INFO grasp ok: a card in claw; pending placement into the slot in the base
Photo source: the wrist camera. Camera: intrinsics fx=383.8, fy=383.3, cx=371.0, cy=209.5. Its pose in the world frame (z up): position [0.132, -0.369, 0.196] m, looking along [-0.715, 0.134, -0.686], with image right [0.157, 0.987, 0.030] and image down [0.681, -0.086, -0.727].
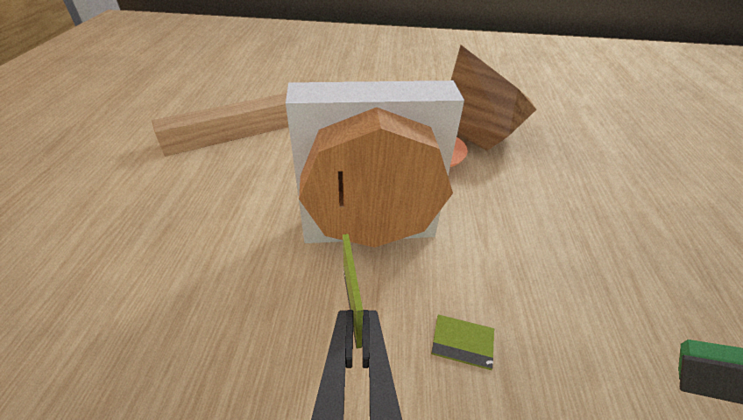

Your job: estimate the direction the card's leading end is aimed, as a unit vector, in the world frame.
[-1.00, -0.03, 0.00]
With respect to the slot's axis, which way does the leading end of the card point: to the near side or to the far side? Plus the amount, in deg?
0 degrees
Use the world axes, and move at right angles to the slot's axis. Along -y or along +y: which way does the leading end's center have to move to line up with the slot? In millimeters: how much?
0.2 mm -y
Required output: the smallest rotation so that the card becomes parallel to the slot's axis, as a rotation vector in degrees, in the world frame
[0, 0, -5]
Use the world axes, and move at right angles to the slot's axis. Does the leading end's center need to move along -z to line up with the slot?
Yes
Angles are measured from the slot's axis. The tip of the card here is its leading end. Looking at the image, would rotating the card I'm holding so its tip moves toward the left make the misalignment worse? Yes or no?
Yes
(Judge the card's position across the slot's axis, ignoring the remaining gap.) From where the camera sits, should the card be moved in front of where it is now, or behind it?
behind
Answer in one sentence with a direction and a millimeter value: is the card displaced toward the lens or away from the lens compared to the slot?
It is displaced 18.8 mm toward the lens.
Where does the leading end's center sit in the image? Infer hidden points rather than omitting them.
[345, 255]
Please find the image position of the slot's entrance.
[341, 189]
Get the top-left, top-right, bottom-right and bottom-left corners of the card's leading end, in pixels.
[342, 234], [348, 233], [349, 274], [343, 274]
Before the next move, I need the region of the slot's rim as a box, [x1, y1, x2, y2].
[338, 171, 343, 206]
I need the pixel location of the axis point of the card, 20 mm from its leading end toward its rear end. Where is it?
[353, 299]
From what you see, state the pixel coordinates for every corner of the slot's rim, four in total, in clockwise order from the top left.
[338, 171], [342, 171], [343, 206], [339, 206]
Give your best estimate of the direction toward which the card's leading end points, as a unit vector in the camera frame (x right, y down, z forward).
[-0.18, -0.68, 0.71]
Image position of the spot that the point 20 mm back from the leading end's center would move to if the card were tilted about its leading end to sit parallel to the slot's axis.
[348, 300]
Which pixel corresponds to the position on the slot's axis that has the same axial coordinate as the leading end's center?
[346, 284]
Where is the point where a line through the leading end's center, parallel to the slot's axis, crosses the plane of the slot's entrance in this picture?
[340, 161]
